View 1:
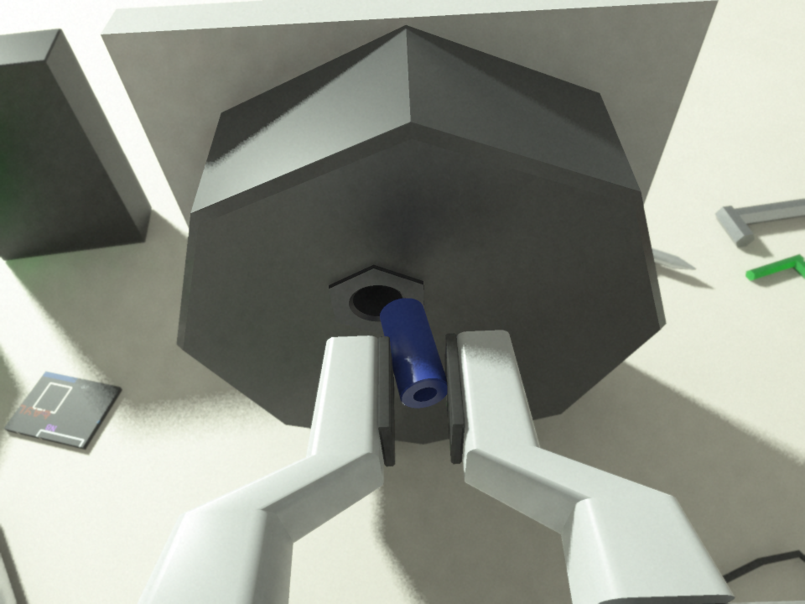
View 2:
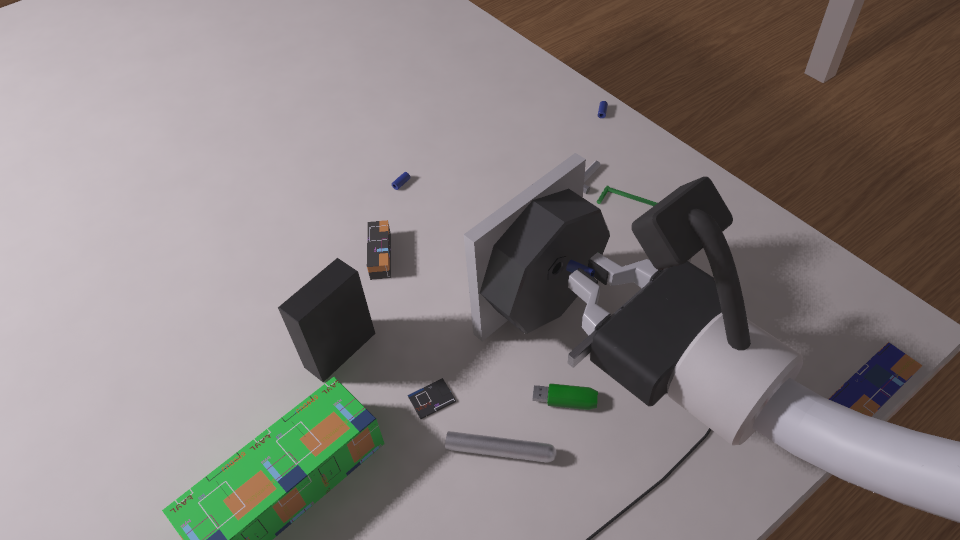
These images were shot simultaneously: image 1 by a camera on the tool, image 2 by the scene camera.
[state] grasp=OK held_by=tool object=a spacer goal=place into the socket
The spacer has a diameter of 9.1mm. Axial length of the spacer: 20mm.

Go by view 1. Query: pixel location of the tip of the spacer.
(401, 313)
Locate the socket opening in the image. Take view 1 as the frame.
(378, 304)
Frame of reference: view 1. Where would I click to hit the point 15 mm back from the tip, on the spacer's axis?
(419, 373)
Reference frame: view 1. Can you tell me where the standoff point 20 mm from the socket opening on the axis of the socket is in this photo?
(377, 384)
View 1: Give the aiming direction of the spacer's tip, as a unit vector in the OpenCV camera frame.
[-0.21, -0.73, 0.65]
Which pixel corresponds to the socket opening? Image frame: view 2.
(557, 268)
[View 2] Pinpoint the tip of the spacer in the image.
(569, 265)
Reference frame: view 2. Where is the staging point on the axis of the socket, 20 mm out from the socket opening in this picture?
(577, 282)
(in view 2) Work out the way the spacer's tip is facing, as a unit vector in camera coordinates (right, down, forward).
[-0.81, -0.39, 0.43]
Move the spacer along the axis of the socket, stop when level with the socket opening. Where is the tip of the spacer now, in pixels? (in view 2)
(562, 260)
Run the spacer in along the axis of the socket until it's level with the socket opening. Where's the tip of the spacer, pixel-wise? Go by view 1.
(401, 287)
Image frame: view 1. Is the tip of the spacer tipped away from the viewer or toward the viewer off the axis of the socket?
away
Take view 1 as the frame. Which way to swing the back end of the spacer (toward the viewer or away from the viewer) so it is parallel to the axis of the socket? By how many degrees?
away, 3 deg
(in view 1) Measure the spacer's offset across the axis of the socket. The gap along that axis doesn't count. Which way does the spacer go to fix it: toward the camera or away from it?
Away from the camera, 5.6 mm.
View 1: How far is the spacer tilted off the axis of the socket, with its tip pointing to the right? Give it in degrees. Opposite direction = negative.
-11
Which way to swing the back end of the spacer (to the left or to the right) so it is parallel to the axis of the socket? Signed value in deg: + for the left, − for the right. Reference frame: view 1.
+11
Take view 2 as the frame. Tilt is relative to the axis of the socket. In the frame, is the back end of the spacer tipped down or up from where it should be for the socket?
up
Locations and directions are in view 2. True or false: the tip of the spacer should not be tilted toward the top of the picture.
False
